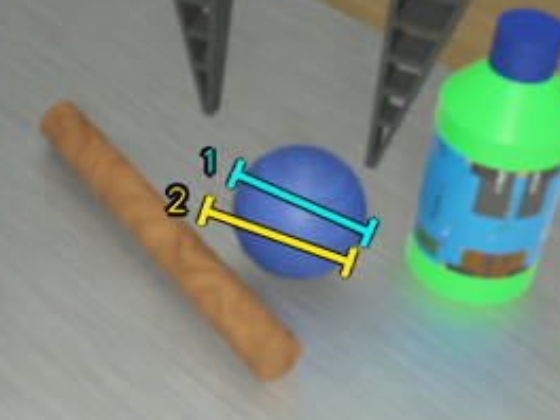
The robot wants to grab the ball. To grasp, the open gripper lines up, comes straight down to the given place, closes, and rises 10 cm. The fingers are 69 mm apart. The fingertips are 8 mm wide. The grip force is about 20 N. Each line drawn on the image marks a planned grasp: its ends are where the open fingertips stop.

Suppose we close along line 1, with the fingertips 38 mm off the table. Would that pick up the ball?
Yes
